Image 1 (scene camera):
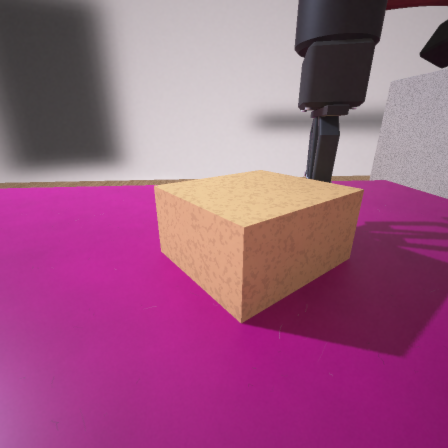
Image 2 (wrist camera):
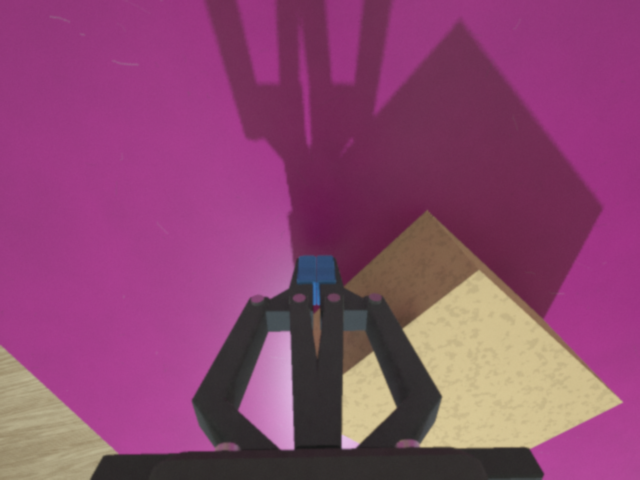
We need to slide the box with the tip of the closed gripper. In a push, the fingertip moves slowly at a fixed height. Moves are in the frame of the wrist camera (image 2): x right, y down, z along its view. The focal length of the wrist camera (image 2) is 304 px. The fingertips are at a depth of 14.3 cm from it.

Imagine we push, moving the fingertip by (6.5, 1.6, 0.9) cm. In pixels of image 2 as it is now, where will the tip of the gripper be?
(446, 296)

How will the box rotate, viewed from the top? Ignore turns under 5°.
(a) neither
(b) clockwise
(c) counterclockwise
b
